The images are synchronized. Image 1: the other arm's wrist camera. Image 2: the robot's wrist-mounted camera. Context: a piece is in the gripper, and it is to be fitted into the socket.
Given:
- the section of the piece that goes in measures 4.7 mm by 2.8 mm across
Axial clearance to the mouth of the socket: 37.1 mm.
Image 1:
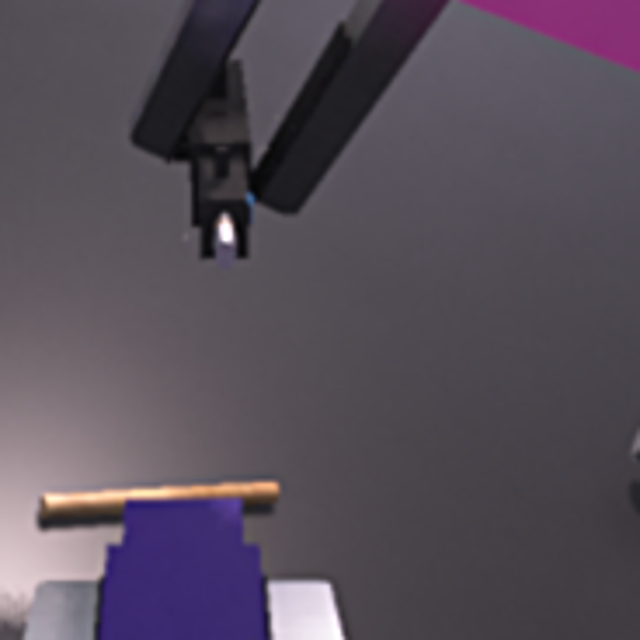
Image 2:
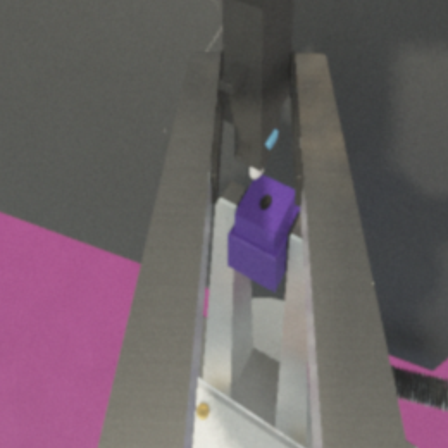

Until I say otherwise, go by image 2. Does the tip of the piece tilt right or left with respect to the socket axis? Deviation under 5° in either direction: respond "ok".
ok
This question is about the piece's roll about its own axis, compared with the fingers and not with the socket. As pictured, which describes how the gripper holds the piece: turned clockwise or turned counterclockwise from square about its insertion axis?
It's held turned clockwise from square.
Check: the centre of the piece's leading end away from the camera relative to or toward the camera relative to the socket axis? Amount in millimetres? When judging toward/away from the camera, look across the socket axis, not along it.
18 mm toward
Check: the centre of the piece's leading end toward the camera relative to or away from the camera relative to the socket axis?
Toward
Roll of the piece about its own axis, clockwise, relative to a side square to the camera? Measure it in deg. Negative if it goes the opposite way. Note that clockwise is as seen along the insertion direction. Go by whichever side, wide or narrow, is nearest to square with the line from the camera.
28
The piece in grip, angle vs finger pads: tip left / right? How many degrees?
0°
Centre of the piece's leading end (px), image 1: (225, 255)
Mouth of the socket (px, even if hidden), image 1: (183, 551)
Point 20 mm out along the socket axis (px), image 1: (183, 439)
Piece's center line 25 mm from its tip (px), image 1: (220, 174)
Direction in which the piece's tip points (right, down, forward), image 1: [0.00, 0.41, -0.91]
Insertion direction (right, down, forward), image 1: [0.00, 0.41, -0.91]
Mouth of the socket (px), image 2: (265, 202)
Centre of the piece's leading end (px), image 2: (257, 170)
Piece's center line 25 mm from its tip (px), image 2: (258, 94)
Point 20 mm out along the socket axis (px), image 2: (266, 154)
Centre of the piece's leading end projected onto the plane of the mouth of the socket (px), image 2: (255, 265)
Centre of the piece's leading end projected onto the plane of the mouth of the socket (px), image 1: (236, 426)
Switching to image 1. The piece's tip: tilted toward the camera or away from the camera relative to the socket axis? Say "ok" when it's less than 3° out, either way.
ok
